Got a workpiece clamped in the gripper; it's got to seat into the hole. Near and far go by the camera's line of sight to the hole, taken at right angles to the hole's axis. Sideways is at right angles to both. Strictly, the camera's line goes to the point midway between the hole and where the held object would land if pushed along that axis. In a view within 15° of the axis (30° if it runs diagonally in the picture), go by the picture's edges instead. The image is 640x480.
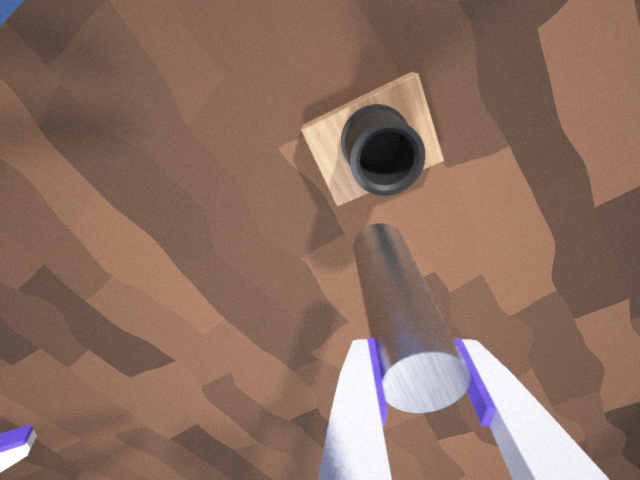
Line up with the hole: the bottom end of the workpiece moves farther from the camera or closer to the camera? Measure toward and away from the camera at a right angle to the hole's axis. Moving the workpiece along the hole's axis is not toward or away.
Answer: Closer
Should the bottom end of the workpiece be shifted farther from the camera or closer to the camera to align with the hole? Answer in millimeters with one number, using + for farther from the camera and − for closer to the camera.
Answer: -33.8
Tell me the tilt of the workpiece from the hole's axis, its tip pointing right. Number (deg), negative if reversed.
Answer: -1
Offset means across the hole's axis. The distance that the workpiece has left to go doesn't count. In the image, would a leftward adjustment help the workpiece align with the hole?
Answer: No
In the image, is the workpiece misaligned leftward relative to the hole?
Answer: Yes
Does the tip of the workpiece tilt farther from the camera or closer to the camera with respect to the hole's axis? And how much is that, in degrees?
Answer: 0 deg
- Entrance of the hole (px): (387, 160)
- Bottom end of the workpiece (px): (378, 246)
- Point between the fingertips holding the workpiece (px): (412, 345)
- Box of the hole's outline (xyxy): [360, 132, 415, 186]
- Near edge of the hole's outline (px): (377, 135)
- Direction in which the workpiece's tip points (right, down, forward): [-0.02, -0.47, 0.88]
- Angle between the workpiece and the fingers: 1 deg
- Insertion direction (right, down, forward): [0.00, -0.47, 0.88]
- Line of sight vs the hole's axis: 19 deg
